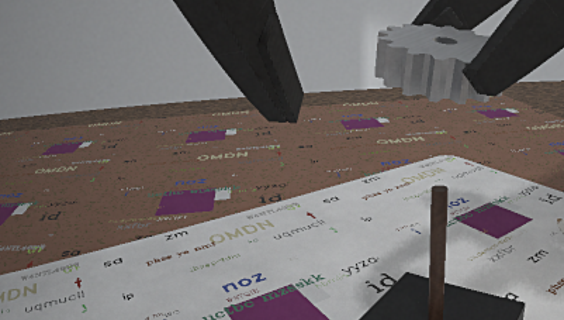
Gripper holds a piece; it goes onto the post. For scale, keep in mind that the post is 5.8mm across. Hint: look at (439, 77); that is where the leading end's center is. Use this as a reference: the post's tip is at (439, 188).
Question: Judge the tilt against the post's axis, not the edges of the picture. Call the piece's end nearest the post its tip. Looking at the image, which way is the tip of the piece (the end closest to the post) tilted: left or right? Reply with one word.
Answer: left
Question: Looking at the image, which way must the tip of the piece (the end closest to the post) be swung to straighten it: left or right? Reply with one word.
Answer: right
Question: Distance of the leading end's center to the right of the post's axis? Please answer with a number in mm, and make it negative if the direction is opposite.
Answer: -1.0
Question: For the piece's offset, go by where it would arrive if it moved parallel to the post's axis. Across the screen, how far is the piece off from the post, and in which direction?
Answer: 1.0 mm to the left
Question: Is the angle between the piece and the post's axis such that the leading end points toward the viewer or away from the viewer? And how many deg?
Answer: Away, 10°
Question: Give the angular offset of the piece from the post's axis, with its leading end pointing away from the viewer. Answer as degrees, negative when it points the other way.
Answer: 10
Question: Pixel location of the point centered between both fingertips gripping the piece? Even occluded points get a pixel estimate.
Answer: (433, 71)
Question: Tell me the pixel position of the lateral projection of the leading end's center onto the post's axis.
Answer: (442, 78)
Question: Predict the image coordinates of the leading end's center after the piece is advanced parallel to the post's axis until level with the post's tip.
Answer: (436, 186)
